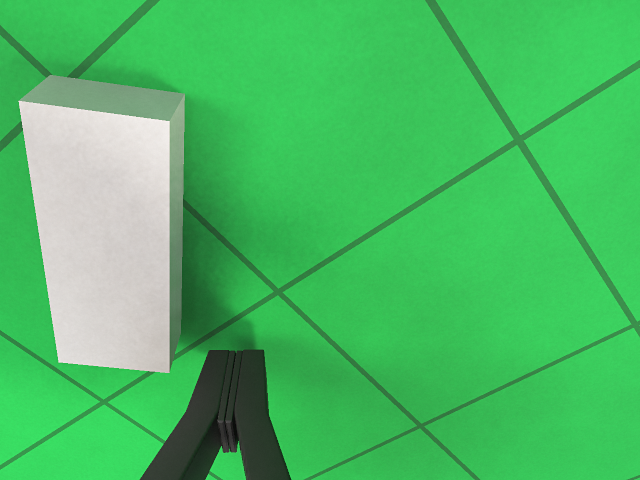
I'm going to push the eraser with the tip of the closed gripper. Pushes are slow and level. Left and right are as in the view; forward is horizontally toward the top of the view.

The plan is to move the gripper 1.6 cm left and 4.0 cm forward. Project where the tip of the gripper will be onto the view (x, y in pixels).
(136, 219)

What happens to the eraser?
It slides along with almost no turn.
